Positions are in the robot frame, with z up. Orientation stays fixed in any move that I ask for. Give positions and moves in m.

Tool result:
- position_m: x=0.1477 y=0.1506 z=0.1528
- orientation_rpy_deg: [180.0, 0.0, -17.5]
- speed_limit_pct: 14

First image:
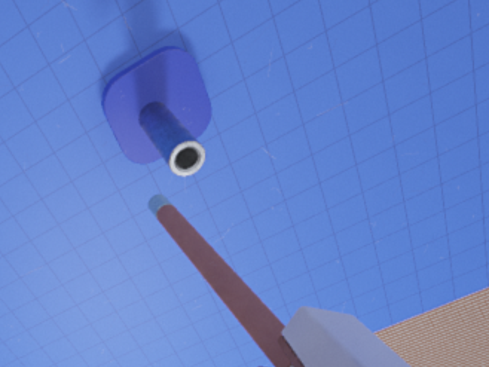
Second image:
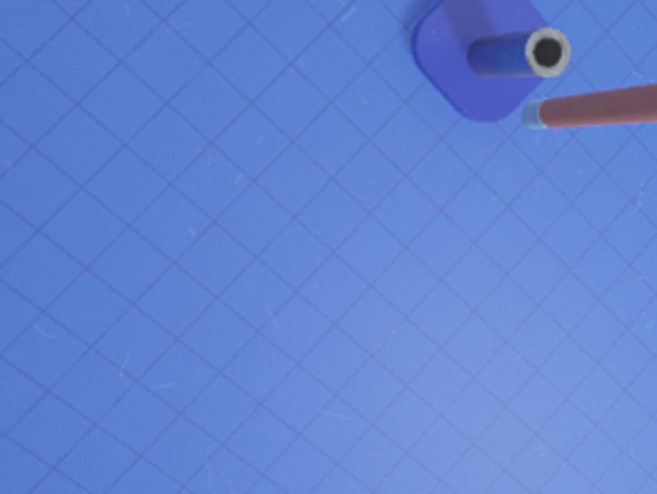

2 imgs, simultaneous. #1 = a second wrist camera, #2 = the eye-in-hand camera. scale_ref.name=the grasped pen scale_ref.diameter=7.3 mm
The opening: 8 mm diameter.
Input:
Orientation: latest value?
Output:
[180.0, 0.0, -17.5]

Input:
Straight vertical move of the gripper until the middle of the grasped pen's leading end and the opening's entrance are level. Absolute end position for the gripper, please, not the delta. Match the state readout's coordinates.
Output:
x=0.1477 y=0.1506 z=0.1483
